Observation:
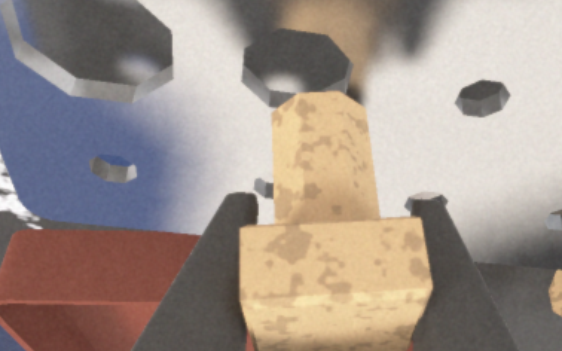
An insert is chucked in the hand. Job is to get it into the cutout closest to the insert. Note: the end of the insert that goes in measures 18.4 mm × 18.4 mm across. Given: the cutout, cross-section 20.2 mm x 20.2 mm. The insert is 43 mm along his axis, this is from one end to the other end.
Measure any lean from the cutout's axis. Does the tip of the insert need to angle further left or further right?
Further right

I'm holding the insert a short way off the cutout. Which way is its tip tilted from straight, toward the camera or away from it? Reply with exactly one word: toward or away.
toward

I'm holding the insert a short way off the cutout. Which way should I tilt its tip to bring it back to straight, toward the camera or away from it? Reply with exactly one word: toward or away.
away

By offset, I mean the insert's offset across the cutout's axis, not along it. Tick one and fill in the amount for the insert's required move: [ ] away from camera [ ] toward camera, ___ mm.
Toward camera, 10.8 mm

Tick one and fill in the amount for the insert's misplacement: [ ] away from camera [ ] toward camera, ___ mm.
Away from camera, 10.8 mm

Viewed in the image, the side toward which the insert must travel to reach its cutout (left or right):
Left
